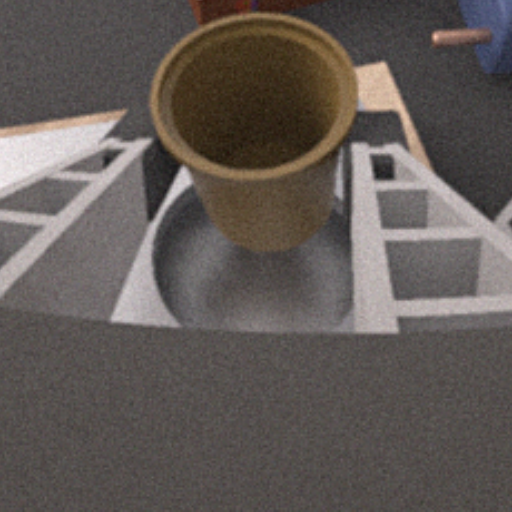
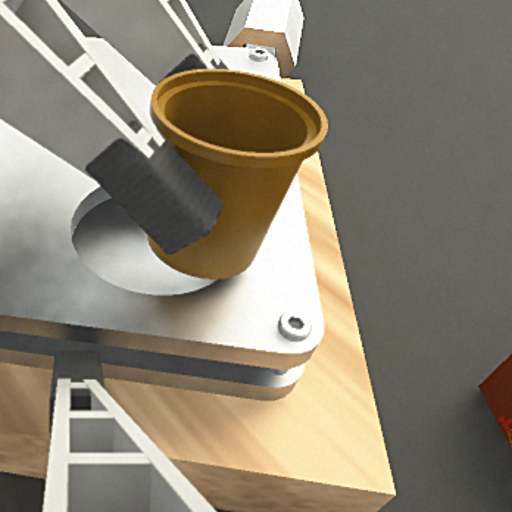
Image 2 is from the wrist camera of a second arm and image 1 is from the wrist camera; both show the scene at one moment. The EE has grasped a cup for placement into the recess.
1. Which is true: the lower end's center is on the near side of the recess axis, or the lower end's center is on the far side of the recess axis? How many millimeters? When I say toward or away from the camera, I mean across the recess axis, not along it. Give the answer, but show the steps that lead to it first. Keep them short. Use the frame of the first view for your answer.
The first view: lower end at [269, 193], recess at [258, 254]
The second view: lower end at [201, 239], recess at [154, 228]
Let g be the gap along the axis, d the offset away from the first view's camera, and s the offset to the right in the first view
s ≈ 2.0 mm
In the first view it looks 10.5 mm out along the axis: 0.38 g + 0.93 d - 0.02 s = 10.5
In the second view it looks -1.0 mm out along the axis: 0.71 g - 0.15 d - 0.69 s = -1.0
Solving: g = 2.7 mm, d = 10.2 mm
=> Far side, 10.2 mm
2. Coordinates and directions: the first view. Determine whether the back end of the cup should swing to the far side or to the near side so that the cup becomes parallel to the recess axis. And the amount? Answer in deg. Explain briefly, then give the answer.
If it were straight, the cup would be seen about 27° from end-on
It's seen about 29° from end-on
Its back end leans 29 - 27 = 2° to the far side, so its lower end points to the near side
=> Near side, 2°
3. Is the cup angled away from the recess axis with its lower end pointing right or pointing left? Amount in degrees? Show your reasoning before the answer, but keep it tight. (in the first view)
Lower end at [269, 193]
20 mm back along its center line: [259, 129]
If it were straight, that would be at [270, 132]
The difference has a component of 10.7 px left
At about 6.74 px/mm, that's 10.7 / 6.74 = 1.6 mm
Its back end leans asin(1.6 / 20) = 5° that way, so its lower end points right
=> Right, 5°
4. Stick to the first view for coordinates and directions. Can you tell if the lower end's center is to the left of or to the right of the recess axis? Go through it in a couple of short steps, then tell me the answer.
Lower end at [269, 193], recess at [258, 254]
Gap along the axis ≈ 2.7 mm
Pushed straight in, it lands at [269, 200]
Its miss has a component of 11.7 px right
Scale that way ≈ 5.86 px/mm
Offset = 11.7 / 5.86 = 2.0 mm
=> Right
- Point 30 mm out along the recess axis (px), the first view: [256, 169]
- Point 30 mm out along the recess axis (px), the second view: [170, 107]
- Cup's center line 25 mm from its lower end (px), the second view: [230, 133]
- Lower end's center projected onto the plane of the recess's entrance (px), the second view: [199, 248]
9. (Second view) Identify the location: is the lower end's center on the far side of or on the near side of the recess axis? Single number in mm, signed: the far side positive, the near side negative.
-3.6
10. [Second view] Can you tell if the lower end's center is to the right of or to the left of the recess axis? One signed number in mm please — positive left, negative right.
-9.9
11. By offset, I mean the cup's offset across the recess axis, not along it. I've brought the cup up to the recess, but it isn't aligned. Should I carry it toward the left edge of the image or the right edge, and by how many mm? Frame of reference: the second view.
The left edge, 9.9 mm
